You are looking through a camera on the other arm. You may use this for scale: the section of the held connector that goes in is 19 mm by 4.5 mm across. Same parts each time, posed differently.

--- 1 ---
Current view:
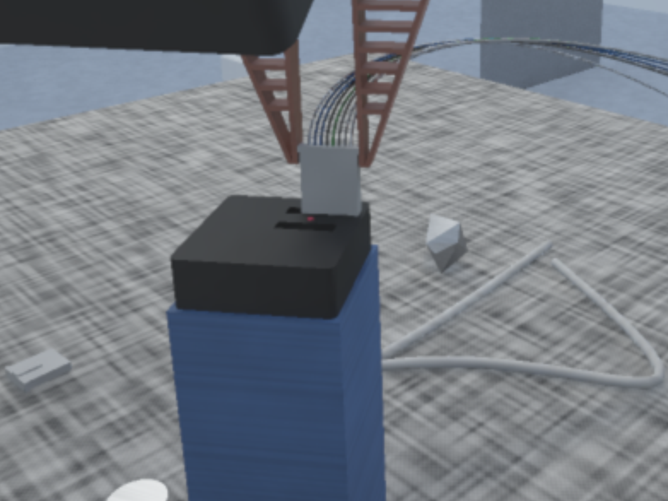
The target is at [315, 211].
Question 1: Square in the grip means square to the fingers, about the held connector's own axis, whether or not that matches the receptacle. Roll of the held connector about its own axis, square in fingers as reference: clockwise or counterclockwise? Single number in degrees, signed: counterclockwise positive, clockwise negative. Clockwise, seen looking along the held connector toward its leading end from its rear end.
1.6
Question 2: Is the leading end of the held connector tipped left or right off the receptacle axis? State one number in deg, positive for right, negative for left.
-1.3
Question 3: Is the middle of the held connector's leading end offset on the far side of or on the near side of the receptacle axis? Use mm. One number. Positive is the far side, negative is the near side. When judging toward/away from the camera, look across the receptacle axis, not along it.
-2.6
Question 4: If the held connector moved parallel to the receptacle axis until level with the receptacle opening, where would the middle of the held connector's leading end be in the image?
[331, 213]
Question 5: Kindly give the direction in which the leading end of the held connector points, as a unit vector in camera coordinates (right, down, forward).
[-0.01, 0.97, 0.24]

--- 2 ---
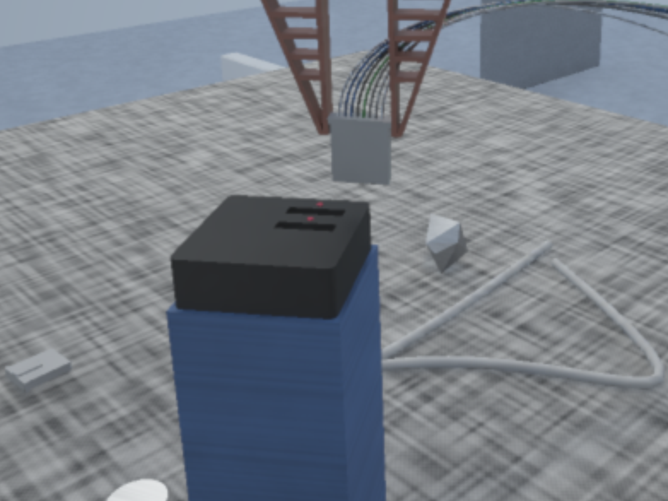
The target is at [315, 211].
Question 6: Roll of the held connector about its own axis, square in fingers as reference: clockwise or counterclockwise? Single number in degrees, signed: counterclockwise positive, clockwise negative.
-0.1
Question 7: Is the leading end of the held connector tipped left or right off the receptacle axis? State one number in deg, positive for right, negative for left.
-0.8
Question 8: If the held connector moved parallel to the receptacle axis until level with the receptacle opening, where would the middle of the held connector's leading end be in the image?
[362, 209]
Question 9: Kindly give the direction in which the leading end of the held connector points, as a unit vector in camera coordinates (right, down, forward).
[-0.03, 0.91, 0.40]

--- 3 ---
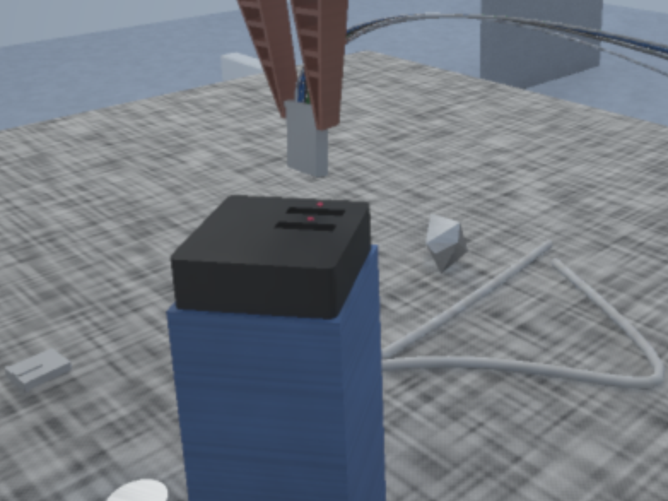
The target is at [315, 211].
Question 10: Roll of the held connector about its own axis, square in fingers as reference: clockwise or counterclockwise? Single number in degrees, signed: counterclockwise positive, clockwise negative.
0.8
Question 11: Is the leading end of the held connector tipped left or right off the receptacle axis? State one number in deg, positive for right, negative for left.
-2.7
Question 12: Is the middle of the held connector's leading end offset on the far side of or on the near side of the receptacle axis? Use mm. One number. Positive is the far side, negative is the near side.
6.5
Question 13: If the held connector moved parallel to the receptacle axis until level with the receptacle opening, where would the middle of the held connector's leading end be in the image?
[309, 204]
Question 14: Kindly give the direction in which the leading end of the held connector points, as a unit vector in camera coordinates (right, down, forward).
[-0.02, 0.99, 0.16]

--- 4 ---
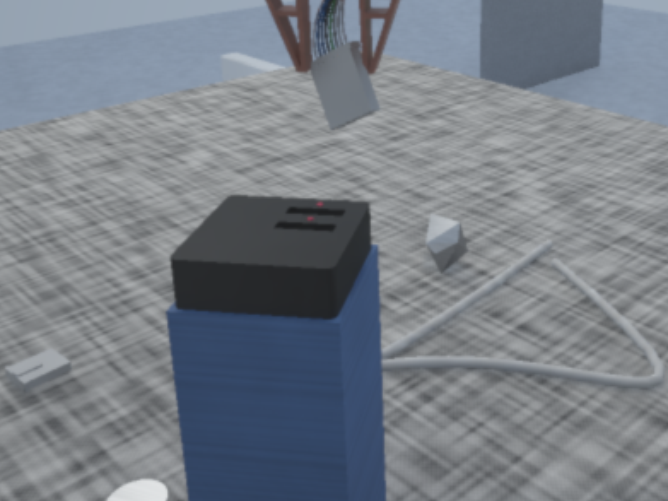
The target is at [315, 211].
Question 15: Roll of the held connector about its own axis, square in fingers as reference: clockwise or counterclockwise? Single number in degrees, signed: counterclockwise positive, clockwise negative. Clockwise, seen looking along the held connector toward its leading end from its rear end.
-29.0
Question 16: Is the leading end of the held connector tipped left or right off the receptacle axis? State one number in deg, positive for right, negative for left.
15.9
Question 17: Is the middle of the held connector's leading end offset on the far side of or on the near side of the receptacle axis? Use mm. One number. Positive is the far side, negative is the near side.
-4.3
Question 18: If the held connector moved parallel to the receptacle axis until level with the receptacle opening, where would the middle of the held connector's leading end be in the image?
[359, 214]
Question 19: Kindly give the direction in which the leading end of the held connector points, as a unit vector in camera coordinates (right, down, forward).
[0.34, 0.94, -0.08]

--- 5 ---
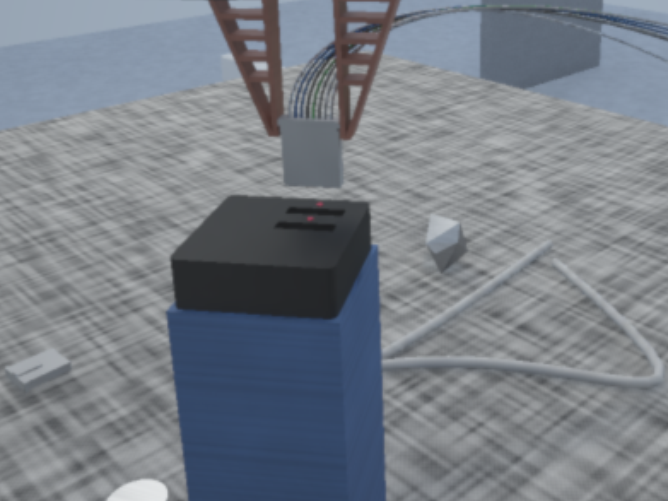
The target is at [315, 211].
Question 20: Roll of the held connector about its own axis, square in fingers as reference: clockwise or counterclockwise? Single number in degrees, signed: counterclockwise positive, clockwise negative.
0.0
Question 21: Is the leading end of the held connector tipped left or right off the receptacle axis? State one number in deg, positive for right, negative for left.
0.0
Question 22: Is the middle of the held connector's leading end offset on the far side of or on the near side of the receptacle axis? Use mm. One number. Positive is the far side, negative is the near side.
0.0
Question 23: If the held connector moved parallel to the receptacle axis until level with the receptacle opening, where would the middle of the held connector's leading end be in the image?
[315, 211]
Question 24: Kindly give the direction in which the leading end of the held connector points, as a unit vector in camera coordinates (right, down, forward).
[0.00, 0.95, 0.31]

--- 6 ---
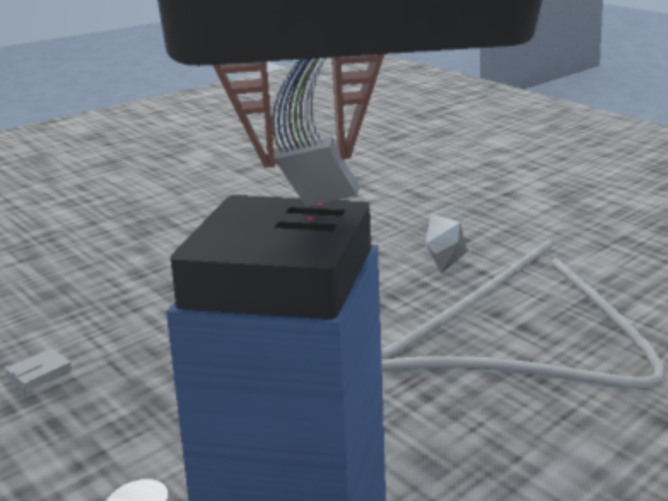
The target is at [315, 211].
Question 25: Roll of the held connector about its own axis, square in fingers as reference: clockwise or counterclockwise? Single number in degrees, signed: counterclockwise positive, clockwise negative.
-20.7
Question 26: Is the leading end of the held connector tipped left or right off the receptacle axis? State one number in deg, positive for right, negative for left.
23.3
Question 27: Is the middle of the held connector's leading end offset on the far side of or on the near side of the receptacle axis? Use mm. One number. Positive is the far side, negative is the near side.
-2.9
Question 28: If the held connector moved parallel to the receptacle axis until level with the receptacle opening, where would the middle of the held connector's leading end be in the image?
[334, 213]
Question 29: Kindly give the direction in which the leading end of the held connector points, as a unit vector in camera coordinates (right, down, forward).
[0.34, 0.72, 0.60]

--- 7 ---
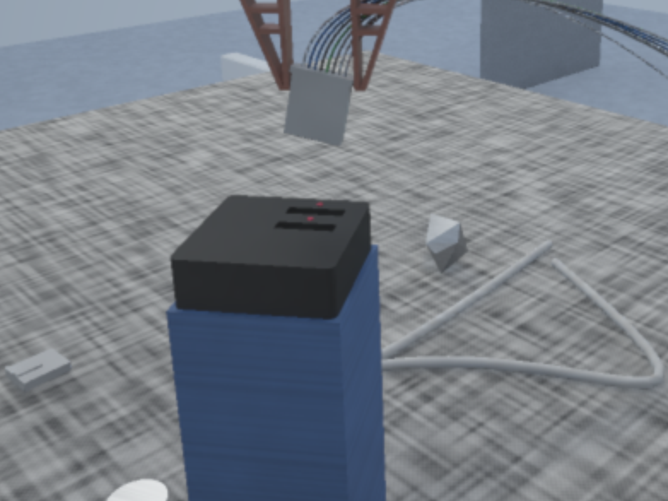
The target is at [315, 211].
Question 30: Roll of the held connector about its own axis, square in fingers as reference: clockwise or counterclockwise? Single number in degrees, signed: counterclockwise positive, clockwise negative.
-4.0
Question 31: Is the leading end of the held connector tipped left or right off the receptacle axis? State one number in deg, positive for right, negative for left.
-10.9
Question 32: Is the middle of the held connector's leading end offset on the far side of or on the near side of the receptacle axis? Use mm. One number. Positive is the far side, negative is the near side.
1.9
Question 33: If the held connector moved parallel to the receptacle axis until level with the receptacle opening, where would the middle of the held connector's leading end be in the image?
[317, 209]
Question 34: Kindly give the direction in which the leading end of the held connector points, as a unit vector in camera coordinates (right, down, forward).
[-0.20, 0.92, 0.33]

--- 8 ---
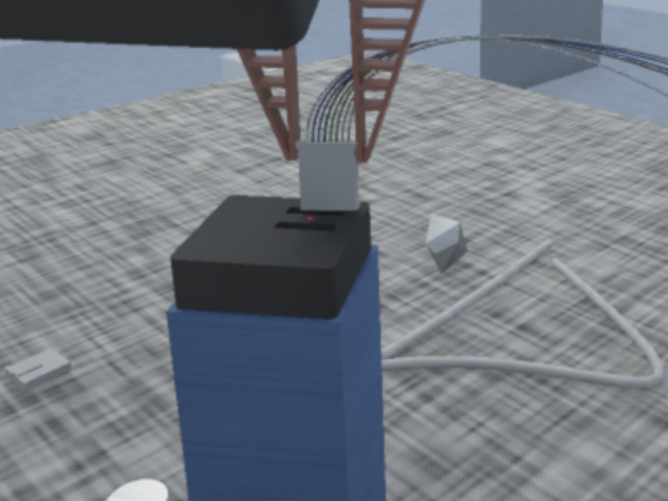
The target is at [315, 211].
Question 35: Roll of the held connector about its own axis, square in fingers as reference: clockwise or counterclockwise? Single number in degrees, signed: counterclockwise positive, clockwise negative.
0.8
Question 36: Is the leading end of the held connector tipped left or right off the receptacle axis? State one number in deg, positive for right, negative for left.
-0.5
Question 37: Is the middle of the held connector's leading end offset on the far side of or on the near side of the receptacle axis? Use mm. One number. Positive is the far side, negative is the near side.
0.2
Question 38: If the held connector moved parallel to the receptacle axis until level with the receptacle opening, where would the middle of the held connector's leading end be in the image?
[330, 210]
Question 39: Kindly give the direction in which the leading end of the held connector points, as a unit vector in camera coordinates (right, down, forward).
[0.01, 0.98, 0.21]
